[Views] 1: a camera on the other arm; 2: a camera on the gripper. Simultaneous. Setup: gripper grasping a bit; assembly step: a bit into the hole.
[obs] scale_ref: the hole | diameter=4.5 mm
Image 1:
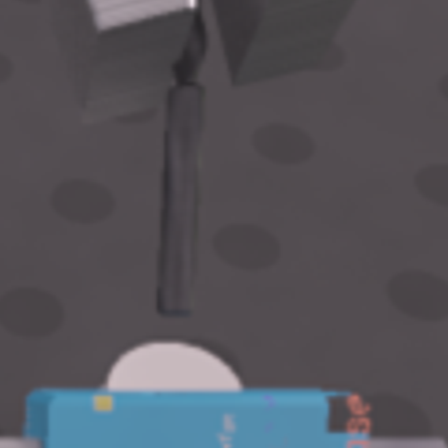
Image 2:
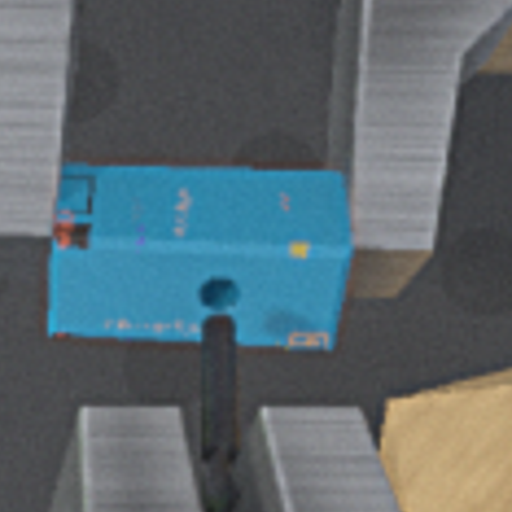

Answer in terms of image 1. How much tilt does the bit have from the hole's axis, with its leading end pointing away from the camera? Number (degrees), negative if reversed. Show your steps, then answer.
If it were straight, the bit would be seen about 91° from end-on
It's seen about 91° from end-on
Its rear end leans 91 - 91 = 0°
Answer: 0
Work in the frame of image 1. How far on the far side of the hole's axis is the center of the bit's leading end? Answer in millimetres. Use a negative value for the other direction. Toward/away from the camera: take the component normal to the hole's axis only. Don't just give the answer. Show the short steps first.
Image 1: leading end at [174, 314], hole at [163, 392]
Image 2: leading end at [218, 324], hole at [219, 294]
Let g be the gap along the axis, d the offset away from image 1's camera, and s the offset to the right in image 1
s ≈ 0.7 mm
In image 1 it looks 8.2 mm out along the axis: 1.0 g + 0.05 d = 8.2
In image 2 it looks 3.3 mm out along the axis: 0.55 g + 0.77 d - 0.33 s = 3.3
Solving: g = 8.3 mm, d = -1.3 mm
Answer: -1.3
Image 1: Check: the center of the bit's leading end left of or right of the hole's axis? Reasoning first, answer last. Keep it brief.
Leading end at [174, 314], hole at [163, 392]
Gap along the axis ≈ 8.3 mm
Pushed straight in, it lands at [170, 393]
Its miss has a component of 6.9 px right
Scale that way ≈ 9.65 px/mm
Offset = 6.9 / 9.65 = 0.7 mm
Answer: right
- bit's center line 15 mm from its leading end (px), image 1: [182, 168]
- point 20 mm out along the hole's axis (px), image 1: [172, 202]
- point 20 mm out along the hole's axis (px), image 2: [221, 399]
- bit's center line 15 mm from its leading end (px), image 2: [219, 407]
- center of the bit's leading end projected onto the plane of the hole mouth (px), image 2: [218, 283]
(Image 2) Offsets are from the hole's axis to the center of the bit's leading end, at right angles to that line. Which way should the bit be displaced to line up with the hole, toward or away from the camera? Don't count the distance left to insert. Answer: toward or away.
away
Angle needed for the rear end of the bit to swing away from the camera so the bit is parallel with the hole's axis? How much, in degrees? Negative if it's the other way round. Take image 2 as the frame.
0
